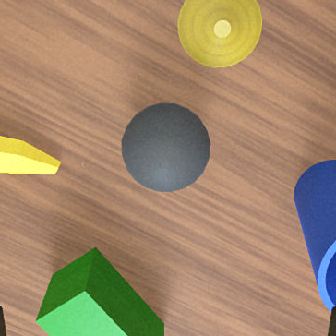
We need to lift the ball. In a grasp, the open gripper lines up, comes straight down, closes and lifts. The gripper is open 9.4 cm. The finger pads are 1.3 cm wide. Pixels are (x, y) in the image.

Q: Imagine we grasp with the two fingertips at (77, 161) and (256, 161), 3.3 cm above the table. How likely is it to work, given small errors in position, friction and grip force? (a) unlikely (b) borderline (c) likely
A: b
